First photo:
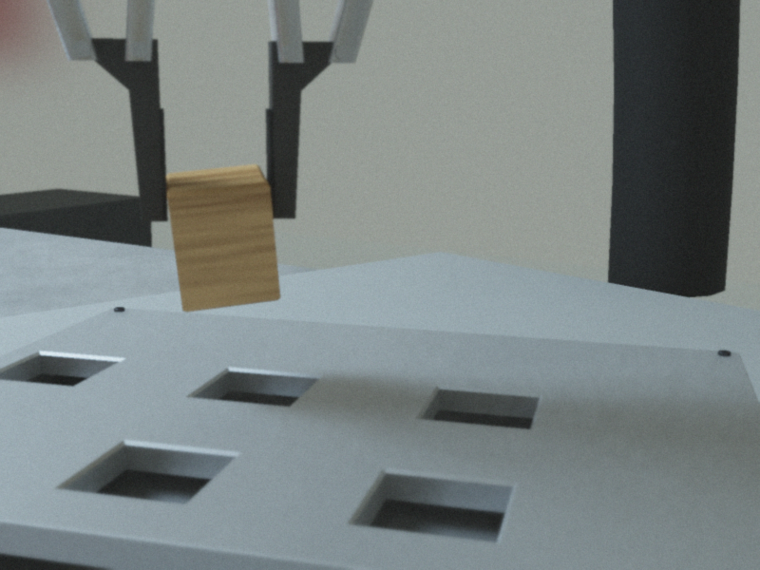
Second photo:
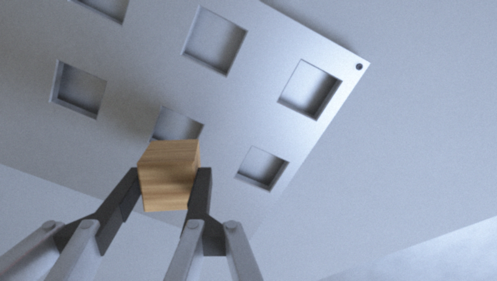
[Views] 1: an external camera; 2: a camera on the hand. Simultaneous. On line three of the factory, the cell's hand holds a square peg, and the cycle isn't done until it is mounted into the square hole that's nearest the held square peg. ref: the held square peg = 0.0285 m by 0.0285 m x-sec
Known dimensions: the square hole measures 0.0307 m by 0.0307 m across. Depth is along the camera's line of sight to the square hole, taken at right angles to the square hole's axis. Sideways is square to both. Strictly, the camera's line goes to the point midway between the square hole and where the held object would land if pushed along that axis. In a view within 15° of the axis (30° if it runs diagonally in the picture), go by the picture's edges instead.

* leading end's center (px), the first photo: (228, 291)
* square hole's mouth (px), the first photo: (256, 385)
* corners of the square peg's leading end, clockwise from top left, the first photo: (183, 283), (267, 273), (277, 300), (186, 312)
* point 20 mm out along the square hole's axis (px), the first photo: (256, 322)
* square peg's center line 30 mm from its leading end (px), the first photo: (217, 196)
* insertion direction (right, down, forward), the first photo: [-0.01, 0.98, 0.20]
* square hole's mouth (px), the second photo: (175, 133)
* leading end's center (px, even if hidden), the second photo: (177, 160)
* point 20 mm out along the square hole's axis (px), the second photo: (168, 146)
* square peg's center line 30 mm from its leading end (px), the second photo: (169, 183)
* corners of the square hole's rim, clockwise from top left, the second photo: (161, 106), (203, 125), (187, 158), (148, 142)
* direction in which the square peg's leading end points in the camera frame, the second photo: [-0.09, -0.34, 0.94]
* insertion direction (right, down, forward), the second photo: [0.00, -0.45, 0.89]
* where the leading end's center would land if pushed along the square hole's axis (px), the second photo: (186, 140)
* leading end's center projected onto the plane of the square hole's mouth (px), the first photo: (230, 382)

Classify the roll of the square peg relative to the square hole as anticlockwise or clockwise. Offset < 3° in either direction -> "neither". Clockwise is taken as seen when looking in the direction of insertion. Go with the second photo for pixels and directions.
anticlockwise

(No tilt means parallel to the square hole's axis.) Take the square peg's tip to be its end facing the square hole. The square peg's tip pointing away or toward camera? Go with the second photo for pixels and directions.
away

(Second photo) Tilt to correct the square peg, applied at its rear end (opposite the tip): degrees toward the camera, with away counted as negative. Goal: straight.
-8.7°

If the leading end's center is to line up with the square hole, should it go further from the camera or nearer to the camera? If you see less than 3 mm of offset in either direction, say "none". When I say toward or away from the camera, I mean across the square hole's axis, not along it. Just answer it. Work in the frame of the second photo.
none

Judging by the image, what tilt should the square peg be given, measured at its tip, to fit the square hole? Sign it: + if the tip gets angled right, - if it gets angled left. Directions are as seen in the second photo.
1.6°

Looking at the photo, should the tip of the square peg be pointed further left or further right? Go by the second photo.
It should be pointed further right.

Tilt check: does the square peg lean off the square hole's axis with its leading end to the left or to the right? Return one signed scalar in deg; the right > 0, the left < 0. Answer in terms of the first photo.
5.1

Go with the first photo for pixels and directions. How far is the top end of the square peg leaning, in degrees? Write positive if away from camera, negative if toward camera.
-7.2°

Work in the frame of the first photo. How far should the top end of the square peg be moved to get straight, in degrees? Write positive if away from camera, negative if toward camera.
+7.2°
